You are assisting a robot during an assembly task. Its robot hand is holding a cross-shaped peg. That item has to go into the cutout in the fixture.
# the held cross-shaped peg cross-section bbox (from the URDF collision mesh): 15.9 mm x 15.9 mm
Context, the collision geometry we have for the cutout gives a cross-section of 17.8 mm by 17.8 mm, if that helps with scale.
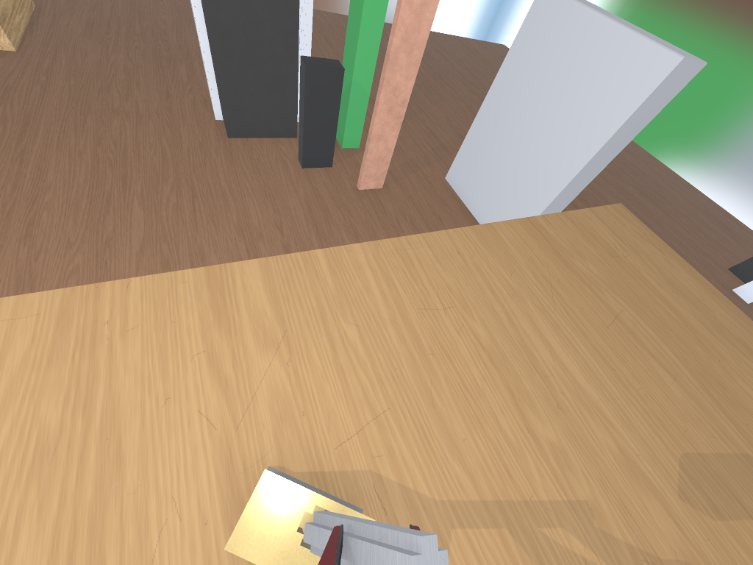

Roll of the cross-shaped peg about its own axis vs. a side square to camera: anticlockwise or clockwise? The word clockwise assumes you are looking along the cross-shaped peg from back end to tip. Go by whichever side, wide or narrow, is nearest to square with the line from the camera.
anticlockwise
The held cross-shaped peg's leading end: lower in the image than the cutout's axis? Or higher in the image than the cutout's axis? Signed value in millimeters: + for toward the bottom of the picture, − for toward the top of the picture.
0.4
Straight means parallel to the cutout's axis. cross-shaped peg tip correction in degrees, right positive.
21.5
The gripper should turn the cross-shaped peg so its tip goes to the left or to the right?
So the tip goes to the right.
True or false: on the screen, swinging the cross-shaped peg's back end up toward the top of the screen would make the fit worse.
False
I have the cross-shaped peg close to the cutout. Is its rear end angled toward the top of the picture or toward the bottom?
Bottom
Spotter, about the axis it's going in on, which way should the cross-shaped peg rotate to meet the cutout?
Clockwise
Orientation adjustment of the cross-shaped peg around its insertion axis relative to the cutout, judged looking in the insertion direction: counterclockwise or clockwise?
clockwise
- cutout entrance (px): x=315, y=527
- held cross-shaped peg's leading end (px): x=318, y=530
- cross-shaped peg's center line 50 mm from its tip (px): x=373, y=548
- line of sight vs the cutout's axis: 6.8°
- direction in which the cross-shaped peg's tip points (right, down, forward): [-0.57, 0.44, 0.69]
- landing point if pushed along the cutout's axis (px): x=317, y=528
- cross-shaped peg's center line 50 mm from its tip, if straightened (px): x=328, y=546
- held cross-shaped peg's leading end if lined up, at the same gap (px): x=316, y=529
